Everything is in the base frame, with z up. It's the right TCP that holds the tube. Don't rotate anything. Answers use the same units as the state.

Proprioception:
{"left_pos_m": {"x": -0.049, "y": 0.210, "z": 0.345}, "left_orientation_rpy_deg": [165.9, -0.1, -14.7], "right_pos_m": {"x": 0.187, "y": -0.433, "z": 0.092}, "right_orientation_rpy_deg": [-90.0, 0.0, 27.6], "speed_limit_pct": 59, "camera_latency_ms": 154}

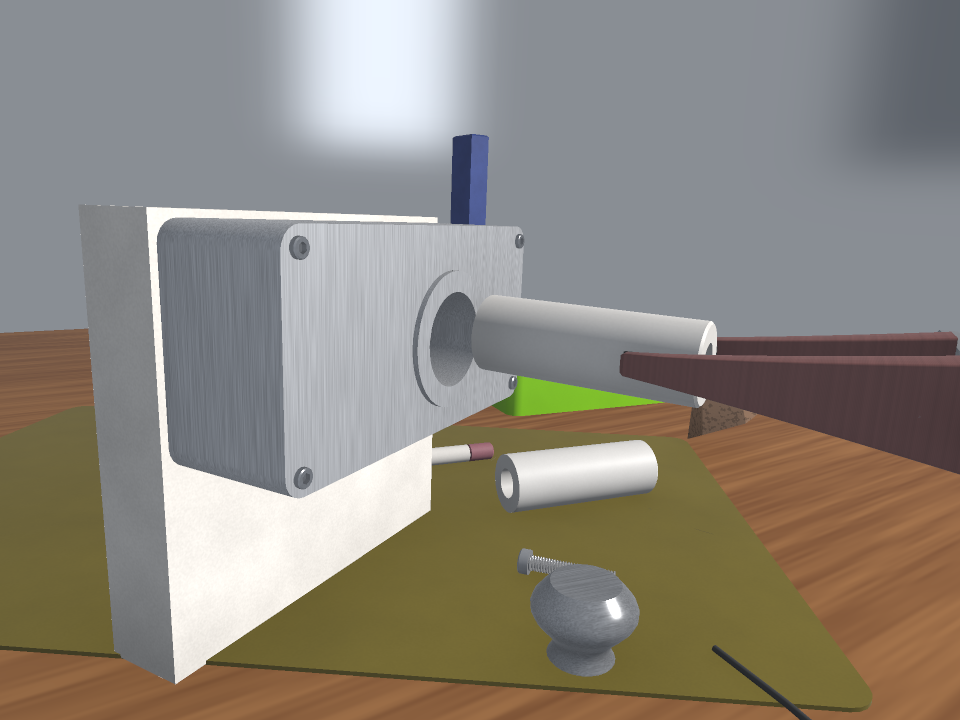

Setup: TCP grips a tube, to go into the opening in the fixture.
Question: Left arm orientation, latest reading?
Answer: [165.9, -0.1, -14.7]
